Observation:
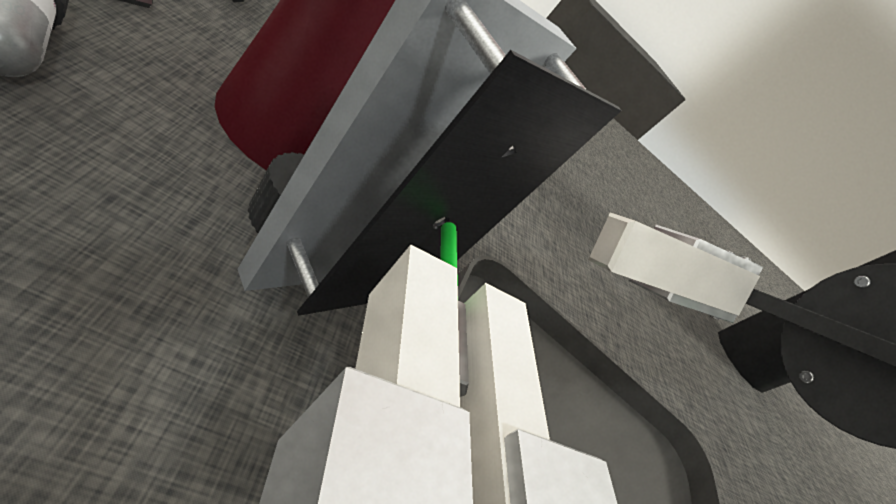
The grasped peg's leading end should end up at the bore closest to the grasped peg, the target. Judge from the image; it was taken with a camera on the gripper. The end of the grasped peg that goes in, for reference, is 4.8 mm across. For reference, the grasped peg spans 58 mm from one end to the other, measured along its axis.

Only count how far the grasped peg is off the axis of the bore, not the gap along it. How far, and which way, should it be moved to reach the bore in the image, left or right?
1.3 mm left
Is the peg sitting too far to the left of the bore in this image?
No
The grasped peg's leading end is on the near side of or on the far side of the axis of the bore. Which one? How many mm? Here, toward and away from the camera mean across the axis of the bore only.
far side, 0.6 mm
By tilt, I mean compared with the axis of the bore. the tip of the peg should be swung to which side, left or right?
left
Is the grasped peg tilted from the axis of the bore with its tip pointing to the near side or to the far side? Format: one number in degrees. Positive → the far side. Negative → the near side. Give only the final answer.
+33
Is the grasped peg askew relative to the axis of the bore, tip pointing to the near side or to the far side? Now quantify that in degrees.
far side, 33°
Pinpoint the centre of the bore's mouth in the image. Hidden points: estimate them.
[441, 222]
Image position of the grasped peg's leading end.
[448, 227]
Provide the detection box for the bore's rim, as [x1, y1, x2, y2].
[433, 218, 448, 227]
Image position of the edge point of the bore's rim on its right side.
[448, 219]
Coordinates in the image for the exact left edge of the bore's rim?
[434, 226]
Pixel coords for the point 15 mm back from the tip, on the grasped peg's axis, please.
[448, 259]
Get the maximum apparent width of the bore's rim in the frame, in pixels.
16 px
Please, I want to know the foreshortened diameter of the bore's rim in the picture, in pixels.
7 px
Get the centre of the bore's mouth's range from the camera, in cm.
13.9 cm
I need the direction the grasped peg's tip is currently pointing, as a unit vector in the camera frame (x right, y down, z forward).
[0.00, -0.66, 0.75]
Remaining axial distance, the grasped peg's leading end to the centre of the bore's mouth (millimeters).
2.5 mm
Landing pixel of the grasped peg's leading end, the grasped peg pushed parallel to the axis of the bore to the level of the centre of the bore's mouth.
[445, 221]
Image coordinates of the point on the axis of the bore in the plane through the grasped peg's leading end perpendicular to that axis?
[444, 229]
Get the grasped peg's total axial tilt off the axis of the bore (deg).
37°
